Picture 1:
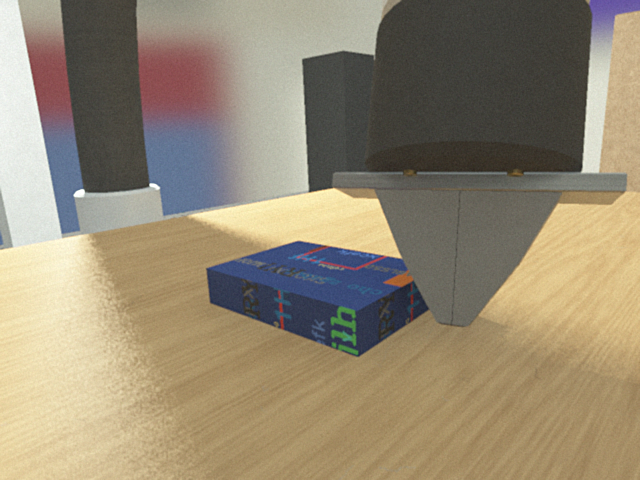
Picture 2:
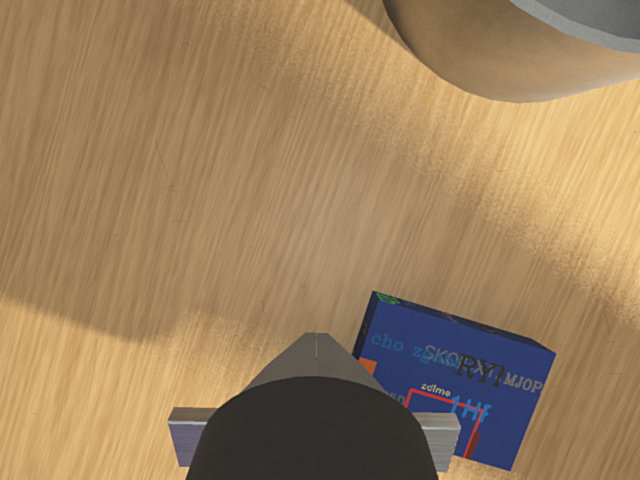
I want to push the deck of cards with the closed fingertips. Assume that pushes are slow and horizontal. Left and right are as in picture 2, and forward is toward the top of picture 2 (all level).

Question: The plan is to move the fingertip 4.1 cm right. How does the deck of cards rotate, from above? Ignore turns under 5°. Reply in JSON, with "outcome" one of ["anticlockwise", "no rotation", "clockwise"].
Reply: {"outcome": "clockwise"}
